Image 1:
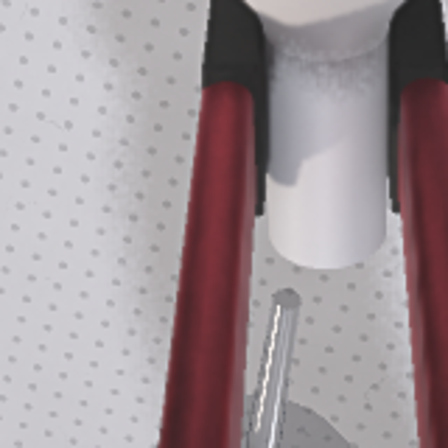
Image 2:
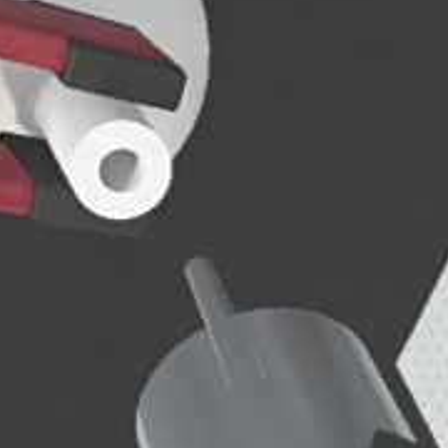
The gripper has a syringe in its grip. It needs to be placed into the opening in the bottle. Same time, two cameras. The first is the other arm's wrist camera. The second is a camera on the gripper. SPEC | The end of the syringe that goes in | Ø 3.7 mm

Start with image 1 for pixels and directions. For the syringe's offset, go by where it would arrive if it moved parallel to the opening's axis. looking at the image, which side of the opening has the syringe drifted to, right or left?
left

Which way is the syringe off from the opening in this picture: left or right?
left

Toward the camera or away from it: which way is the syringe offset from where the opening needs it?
Away

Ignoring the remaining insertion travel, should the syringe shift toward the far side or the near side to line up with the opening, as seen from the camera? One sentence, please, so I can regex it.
It should shift toward the near side.

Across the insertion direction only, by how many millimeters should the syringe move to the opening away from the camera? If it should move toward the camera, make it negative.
-7 mm

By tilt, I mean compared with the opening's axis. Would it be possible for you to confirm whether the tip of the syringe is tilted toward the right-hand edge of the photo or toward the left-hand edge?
It is tilted toward the right-hand edge.

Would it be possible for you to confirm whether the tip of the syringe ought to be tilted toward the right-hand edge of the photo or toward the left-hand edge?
It ought to be tilted toward the left-hand edge.
